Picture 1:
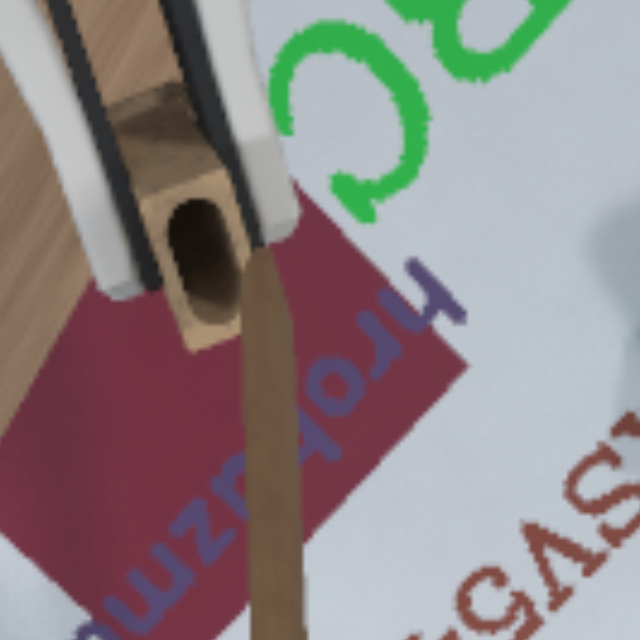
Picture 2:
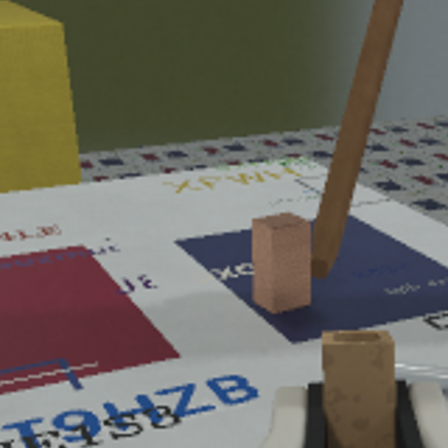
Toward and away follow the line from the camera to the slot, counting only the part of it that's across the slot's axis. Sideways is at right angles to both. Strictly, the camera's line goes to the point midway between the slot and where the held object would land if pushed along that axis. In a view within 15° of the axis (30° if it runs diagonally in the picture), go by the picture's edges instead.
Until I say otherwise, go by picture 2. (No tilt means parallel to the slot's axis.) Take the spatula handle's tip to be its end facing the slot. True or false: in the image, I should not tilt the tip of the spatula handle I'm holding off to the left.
True
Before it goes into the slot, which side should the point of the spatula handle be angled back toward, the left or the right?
It should be angled back toward the right.
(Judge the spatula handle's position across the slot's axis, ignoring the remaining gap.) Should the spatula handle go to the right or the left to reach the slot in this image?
The right
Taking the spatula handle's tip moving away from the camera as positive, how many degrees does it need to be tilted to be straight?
28°
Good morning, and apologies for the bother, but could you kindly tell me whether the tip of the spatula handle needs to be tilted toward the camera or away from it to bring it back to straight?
Away
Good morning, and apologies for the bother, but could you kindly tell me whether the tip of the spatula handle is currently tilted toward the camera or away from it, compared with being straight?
Toward
